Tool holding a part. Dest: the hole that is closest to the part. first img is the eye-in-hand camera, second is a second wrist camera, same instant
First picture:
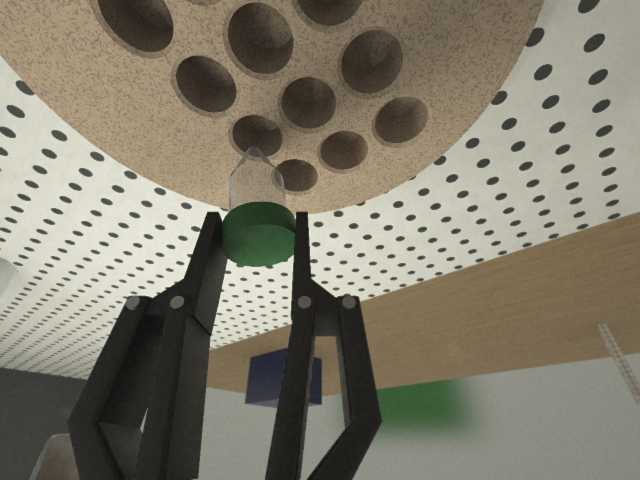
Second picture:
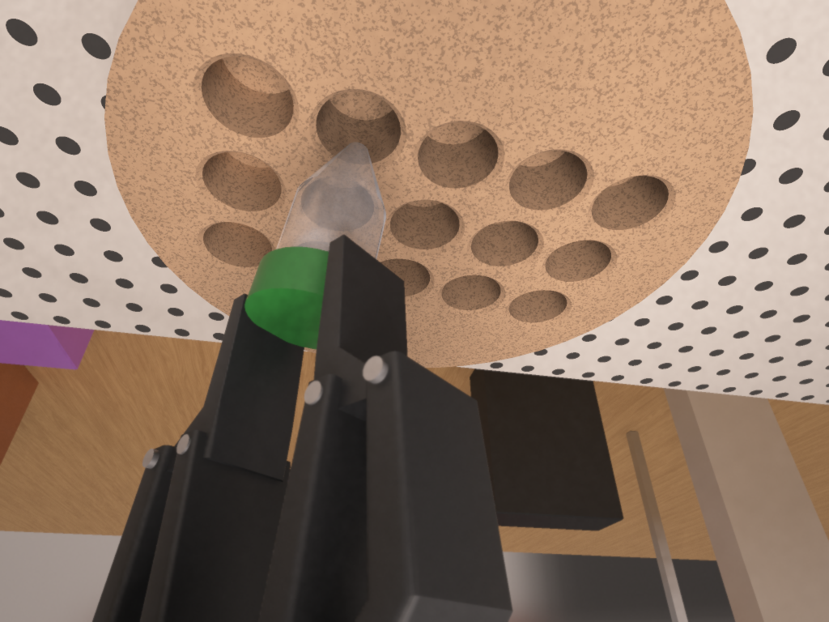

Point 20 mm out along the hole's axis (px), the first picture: (252, 163)
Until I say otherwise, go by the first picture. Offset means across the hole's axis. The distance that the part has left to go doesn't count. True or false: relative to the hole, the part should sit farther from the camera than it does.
False
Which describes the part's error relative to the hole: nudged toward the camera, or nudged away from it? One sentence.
It's nudged away from the camera.
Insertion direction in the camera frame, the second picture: [0.00, -0.82, 0.58]
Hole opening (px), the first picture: (257, 139)
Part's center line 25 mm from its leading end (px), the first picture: (256, 183)
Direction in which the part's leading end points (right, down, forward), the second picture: [0.15, -0.86, 0.49]
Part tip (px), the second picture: (357, 150)
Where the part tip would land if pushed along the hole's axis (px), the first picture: (255, 140)
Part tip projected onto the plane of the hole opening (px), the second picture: (359, 131)
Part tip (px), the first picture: (253, 151)
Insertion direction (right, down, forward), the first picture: [0.00, -0.82, 0.58]
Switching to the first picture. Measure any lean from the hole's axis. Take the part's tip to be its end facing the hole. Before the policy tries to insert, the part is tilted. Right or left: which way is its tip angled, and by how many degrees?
Left, 10 degrees
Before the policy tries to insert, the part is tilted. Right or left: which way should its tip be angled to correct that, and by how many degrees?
Right, 10 degrees
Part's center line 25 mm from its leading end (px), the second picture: (340, 209)
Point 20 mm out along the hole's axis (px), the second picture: (354, 173)
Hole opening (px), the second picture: (358, 133)
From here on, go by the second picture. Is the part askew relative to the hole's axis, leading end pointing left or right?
Right
